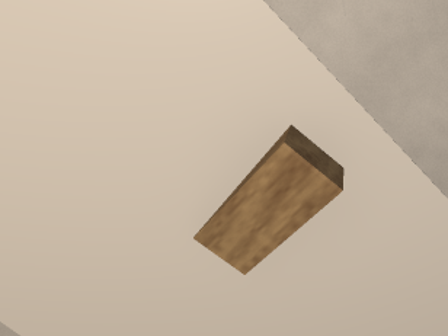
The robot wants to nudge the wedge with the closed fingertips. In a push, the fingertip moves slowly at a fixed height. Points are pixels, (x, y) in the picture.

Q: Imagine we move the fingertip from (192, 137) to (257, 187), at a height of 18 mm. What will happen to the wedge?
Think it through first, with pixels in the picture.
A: In the picture, it goes mostly right.
The center of mass is at (278, 195). Projected to the push's height, it's at (276, 201).
The push's line passes through the center of mass.
Pushing right, through the center of mass, slides it with almost no turn.
Answer: It slides along with almost no turn.
